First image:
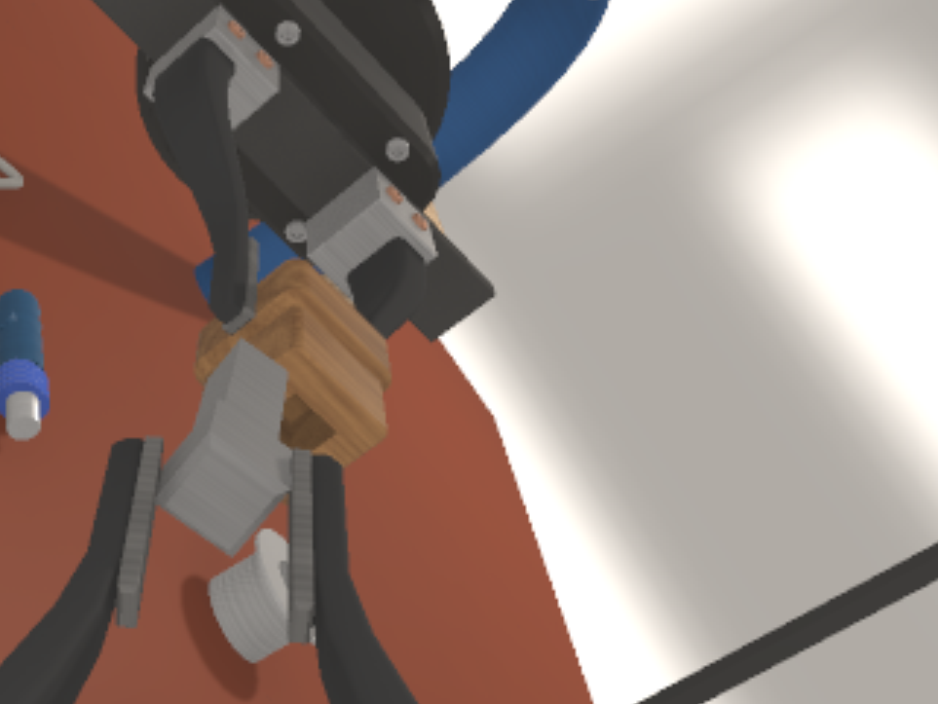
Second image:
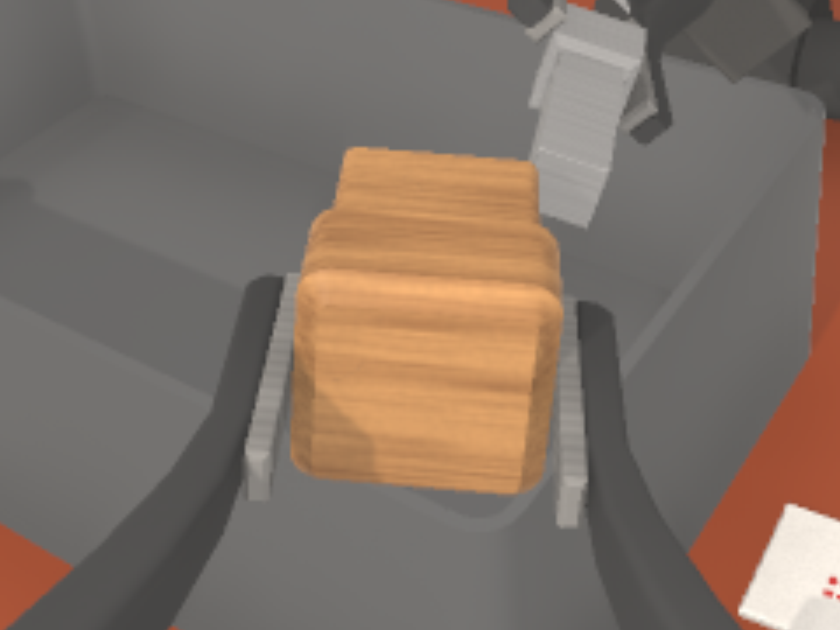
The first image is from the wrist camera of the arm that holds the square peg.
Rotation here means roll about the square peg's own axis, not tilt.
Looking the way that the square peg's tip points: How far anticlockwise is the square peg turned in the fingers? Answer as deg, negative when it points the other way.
-32

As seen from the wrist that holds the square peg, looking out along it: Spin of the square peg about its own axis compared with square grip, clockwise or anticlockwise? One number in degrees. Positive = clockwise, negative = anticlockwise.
32
